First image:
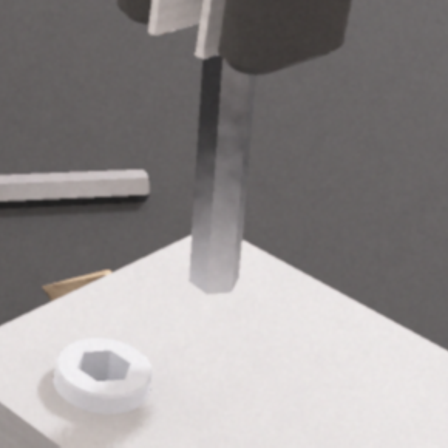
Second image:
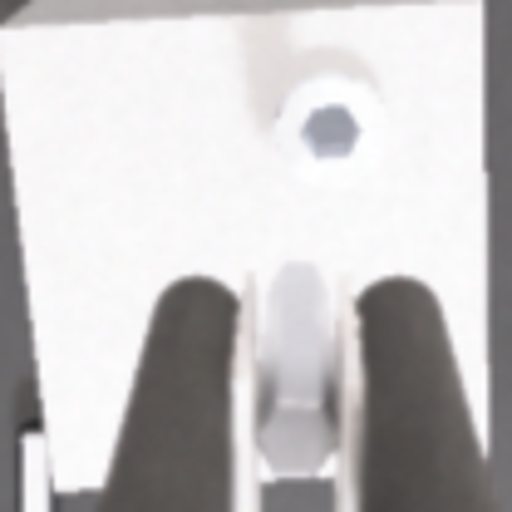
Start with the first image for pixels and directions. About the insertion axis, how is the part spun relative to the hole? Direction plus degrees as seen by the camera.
CW 7°

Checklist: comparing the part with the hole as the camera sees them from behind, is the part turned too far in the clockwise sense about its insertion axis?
Yes

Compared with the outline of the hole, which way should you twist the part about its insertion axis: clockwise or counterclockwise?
Twist it counterclockwise.

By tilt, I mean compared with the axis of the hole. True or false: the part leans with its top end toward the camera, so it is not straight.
True

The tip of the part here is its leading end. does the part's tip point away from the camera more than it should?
yes

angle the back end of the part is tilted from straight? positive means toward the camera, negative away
+5°

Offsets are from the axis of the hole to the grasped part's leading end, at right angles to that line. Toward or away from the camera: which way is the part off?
Away from the camera

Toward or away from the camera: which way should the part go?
Toward the camera

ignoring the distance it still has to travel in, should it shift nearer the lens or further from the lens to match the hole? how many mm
nearer the lens, 10.9 mm

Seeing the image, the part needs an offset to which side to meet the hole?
The left

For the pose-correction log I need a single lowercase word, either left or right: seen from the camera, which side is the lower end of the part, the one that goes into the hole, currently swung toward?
right
